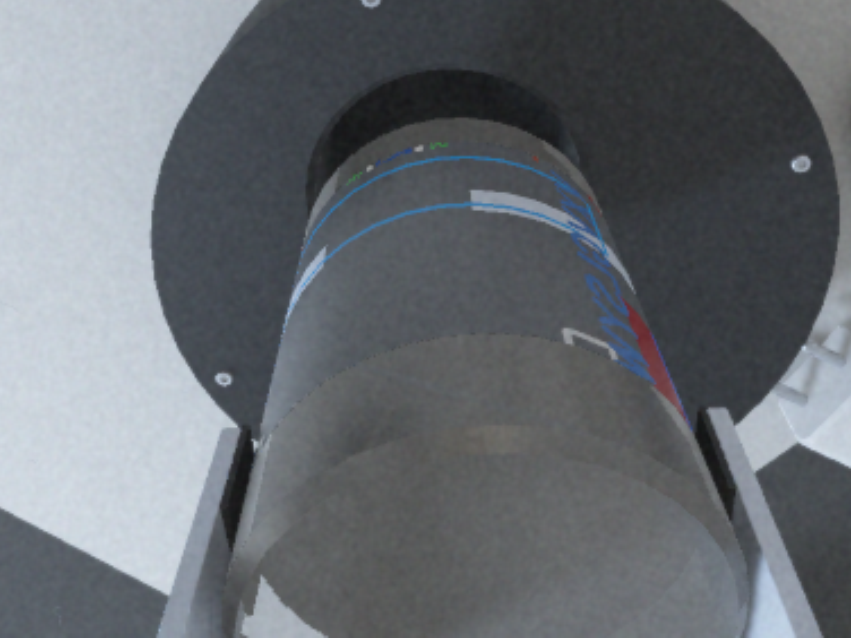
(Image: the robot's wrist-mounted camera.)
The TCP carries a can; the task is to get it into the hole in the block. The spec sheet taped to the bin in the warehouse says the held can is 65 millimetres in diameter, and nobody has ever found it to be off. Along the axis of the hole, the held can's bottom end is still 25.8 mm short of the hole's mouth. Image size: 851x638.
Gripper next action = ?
Shift the can 1.0 mm to the left and 1.7 mm away from the viewer. Then push it straight in.

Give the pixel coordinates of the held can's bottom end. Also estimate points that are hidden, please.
(455, 250)

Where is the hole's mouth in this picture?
(449, 197)

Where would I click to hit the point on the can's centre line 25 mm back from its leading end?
(461, 321)

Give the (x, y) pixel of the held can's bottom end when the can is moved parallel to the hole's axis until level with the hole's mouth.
(452, 191)

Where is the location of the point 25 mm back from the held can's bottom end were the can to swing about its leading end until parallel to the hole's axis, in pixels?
(459, 324)

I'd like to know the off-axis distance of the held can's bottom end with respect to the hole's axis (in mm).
1.9
